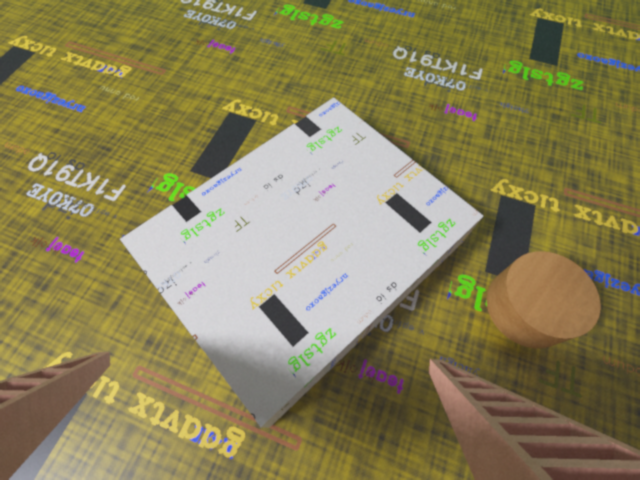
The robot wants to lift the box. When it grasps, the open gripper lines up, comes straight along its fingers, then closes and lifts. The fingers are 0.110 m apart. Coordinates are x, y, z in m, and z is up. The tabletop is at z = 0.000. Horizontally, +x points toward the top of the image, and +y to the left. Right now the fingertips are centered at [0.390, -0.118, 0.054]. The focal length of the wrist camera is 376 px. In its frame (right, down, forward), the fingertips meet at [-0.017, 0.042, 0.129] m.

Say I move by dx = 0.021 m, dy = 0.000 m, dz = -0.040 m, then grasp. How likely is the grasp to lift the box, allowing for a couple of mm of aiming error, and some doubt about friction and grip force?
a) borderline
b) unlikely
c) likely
b
